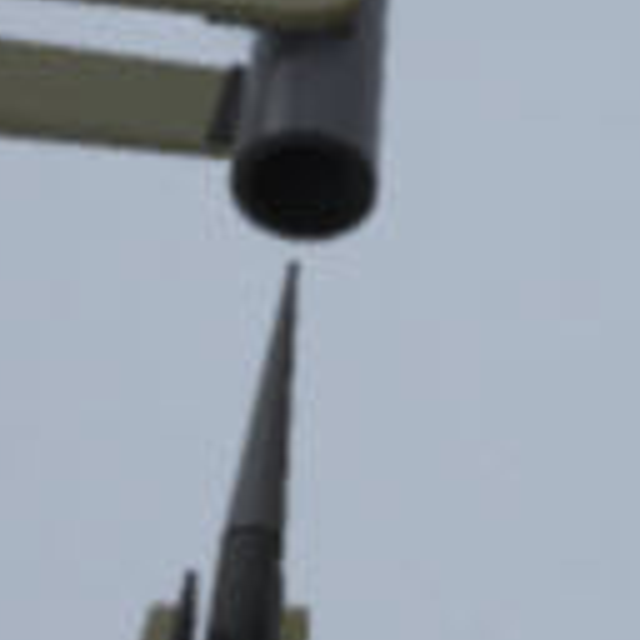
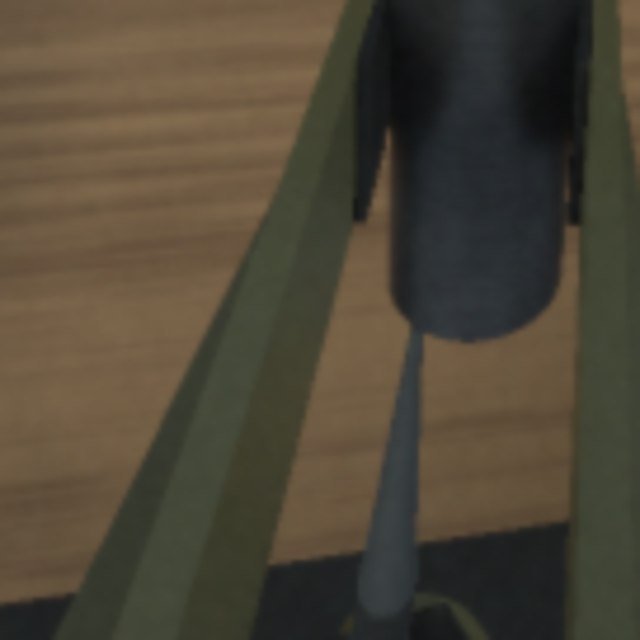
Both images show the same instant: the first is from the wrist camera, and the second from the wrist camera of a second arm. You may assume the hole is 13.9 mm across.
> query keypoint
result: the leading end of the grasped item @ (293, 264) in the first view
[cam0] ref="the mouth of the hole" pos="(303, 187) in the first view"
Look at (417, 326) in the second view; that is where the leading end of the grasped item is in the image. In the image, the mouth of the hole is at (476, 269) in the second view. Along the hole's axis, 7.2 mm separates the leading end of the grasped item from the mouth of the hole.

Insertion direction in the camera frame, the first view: [-0.04, -0.65, 0.76]
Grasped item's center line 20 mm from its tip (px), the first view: (273, 401)
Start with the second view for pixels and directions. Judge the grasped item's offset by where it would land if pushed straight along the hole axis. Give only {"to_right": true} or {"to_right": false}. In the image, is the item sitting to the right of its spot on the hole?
{"to_right": false}
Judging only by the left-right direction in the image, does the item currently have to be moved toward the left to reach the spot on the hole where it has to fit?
No
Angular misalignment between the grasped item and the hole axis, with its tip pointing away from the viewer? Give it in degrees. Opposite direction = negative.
+1
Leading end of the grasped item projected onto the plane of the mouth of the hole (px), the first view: (298, 223)
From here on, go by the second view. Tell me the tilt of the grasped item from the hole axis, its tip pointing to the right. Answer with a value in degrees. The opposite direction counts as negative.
+4
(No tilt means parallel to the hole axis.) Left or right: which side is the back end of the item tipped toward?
Left
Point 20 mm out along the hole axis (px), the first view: (290, 308)
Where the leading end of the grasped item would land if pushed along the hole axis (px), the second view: (418, 272)
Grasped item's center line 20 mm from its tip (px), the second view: (400, 470)
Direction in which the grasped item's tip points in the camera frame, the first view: [0.00, -0.70, 0.71]
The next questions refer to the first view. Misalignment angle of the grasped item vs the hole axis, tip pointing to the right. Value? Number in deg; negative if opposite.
+1
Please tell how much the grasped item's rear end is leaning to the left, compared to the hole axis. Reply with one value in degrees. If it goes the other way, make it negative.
+1
